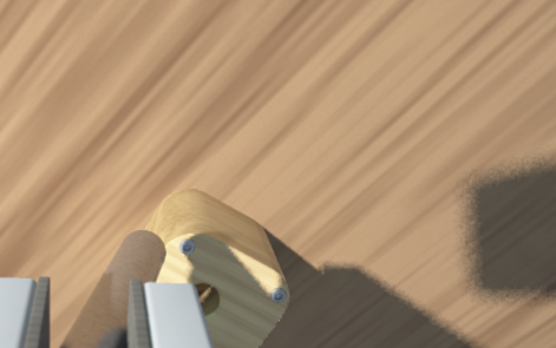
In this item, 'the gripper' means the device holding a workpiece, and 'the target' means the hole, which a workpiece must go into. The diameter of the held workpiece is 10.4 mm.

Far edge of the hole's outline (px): [202, 317]

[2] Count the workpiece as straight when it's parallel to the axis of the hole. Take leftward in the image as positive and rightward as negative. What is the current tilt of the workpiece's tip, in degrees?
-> -9°
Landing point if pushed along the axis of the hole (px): [145, 203]
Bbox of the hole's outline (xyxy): [183, 284, 220, 317]

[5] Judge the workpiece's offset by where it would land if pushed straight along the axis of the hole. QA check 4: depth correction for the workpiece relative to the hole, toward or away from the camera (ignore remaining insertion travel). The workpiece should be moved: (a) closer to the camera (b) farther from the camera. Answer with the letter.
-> b

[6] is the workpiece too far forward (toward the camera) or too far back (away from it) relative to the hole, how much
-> too far forward, 30.3 mm
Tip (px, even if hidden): [143, 251]
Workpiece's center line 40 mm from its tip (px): [103, 331]

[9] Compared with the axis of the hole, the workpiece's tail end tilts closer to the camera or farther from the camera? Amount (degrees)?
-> Closer, 2°

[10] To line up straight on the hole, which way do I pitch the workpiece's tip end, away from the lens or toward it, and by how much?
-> Toward the lens, 2°
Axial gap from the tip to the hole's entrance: 35.0 mm
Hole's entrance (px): [201, 301]
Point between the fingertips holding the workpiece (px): [88, 333]
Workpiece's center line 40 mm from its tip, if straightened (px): [139, 335]
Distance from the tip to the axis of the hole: 33.3 mm
